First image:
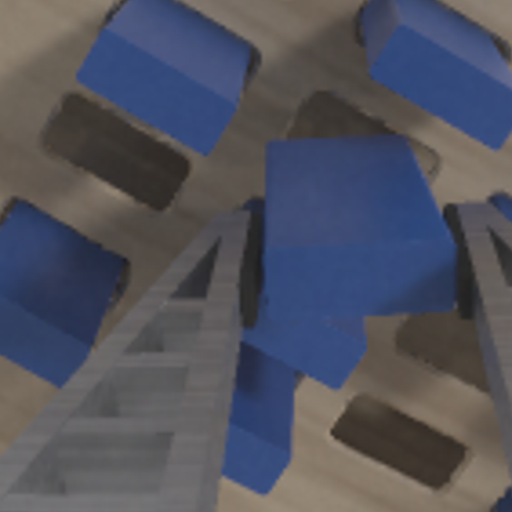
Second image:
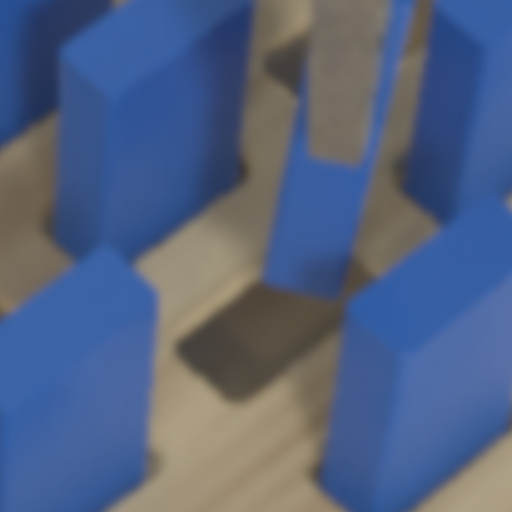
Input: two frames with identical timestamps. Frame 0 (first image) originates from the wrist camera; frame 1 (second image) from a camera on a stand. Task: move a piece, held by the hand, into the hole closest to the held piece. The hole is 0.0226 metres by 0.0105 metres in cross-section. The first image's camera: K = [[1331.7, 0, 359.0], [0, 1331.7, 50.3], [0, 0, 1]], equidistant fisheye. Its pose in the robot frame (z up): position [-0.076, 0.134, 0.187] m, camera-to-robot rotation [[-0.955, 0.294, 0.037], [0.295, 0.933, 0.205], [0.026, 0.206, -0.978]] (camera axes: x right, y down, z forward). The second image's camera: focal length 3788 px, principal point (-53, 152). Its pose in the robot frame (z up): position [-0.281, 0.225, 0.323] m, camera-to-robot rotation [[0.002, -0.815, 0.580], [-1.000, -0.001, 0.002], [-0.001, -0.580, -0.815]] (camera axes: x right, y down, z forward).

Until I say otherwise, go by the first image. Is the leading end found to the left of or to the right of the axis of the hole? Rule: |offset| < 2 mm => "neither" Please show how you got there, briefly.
Leading end at (337, 165), hole at (361, 152)
Gap along the axis ≈ 14.6 mm
Pushed straight in, it lands at (336, 137)
Its miss has a component of 23.9 px to the left
Scale that way ≈ 6.48 px/mm
Offset = 23.9 / 6.48 = 3.7 mm
Answer: Left
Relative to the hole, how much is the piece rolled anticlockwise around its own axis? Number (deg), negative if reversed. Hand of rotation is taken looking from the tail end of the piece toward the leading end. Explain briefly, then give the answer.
Across its leading end, its midline runs from (267, 168) to (408, 161)
Matched to the hole, that would run from (276, 129) to (398, 199)
So it's rolled about 34° anticlockwise
Answer: 34
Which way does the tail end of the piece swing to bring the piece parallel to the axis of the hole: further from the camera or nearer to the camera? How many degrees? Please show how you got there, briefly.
If it were straight, the piece would be seen about 17° from end-on
It's seen about 14° from end-on
Its tail end leans 17 - 14 = 3° nearer to the camera, so its leading end points further from the camera
Answer: 3° further
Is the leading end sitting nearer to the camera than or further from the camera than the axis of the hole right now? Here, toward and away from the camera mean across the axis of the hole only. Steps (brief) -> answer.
The first image: leading end at (337, 165), hole at (361, 152)
The second image: leading end at (320, 209), hole at (279, 312)
Let g be the gap along the axis, d the offset away from the first image's camera, and s the offset to the right in the first image
s ≈ -3.7 mm
In the first image it looks 1.5 mm out along the axis: 0.28 g + 0.96 d + 0.03 s = 1.5
In the second image it looks 10.9 mm out along the axis: 0.55 g + 0.07 d - 0.83 s = 10.9
Solving: g = 14.6 mm, d = -2.6 mm
Answer: Nearer
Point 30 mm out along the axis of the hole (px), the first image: (368, 215)
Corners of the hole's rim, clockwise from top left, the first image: (316, 86), (441, 160), (405, 215), (281, 143)
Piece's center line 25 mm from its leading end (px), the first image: (347, 212)
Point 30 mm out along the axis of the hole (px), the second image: (300, 146)
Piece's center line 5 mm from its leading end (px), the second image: (326, 183)
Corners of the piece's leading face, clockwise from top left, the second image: (302, 120), (380, 139), (339, 302), (259, 282)
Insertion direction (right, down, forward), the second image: [0.00, 0.58, 0.81]
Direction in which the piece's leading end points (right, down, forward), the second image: [-0.04, 0.54, 0.84]
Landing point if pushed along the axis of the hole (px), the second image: (309, 288)
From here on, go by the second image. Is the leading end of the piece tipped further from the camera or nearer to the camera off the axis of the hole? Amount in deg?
3° further
